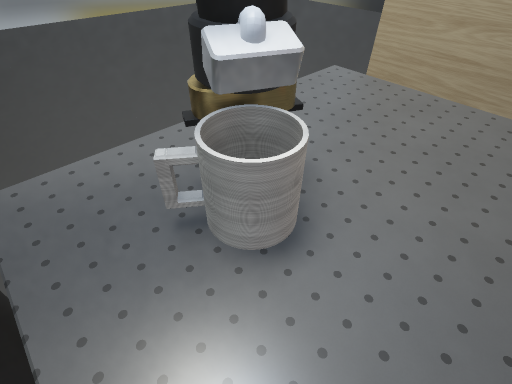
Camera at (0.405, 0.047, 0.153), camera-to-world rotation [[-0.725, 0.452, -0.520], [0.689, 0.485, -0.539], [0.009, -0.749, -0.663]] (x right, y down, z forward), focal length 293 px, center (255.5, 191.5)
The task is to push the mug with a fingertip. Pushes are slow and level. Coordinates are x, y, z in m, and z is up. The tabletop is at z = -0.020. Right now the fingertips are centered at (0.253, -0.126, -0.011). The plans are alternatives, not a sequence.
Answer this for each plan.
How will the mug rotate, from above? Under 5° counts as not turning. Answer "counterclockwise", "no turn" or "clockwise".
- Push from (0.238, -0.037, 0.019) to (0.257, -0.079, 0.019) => counterclockwise
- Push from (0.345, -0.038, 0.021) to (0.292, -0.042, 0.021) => counterclockwise
